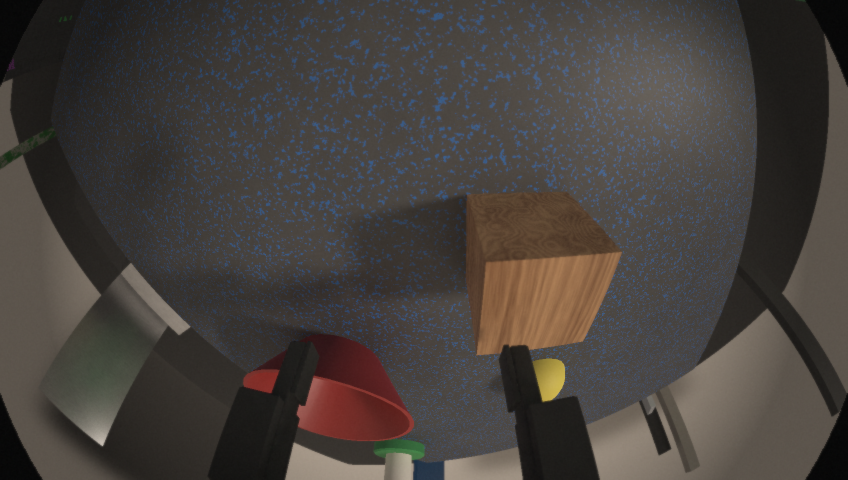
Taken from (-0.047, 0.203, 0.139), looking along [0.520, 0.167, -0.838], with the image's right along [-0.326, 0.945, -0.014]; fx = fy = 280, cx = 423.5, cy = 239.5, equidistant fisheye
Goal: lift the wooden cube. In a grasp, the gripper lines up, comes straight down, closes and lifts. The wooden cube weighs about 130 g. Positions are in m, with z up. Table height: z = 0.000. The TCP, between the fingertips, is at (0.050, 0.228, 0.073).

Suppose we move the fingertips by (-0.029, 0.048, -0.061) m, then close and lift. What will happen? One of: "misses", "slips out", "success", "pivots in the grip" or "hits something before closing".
success

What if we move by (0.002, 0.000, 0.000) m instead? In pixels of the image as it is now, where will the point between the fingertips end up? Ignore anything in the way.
(404, 356)

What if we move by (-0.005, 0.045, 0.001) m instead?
(505, 366)

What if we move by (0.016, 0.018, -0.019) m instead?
(432, 345)

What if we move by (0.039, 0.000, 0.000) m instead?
(385, 391)

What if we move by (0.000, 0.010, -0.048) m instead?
(429, 284)

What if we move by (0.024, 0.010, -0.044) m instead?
(414, 317)

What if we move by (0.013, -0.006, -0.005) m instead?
(386, 355)

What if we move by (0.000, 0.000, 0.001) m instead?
(405, 356)
